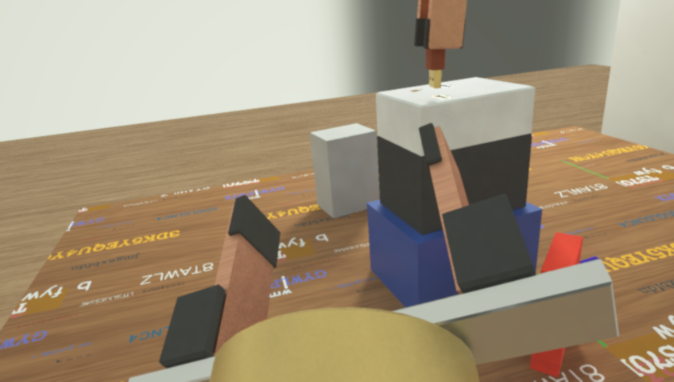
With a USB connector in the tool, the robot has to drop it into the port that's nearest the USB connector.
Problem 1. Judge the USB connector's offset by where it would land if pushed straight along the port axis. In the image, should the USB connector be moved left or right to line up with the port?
Right
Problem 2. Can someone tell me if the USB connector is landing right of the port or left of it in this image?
It's landing left of it.
